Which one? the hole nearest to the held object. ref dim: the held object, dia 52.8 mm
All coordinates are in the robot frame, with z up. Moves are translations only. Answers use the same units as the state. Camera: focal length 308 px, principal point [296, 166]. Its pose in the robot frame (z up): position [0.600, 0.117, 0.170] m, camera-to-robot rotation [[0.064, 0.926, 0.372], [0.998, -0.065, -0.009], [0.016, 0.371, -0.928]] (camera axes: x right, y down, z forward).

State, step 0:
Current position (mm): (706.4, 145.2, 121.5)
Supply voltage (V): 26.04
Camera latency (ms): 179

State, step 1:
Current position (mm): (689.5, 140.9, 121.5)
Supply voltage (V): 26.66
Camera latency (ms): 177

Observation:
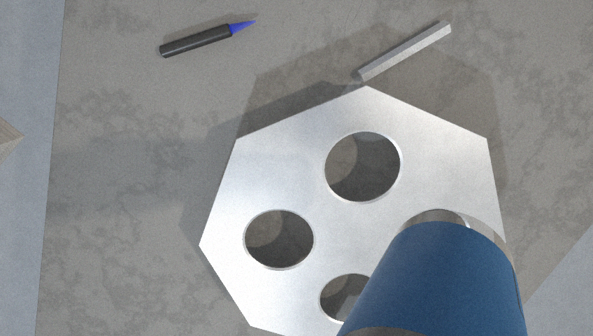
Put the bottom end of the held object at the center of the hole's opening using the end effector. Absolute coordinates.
(680.5, 121.0, 22.8)
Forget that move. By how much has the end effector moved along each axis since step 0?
(-16.9, -4.3, 0.0)
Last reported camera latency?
177 ms
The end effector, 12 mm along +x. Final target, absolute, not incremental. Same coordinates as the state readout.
(701.5, 140.9, 121.5)
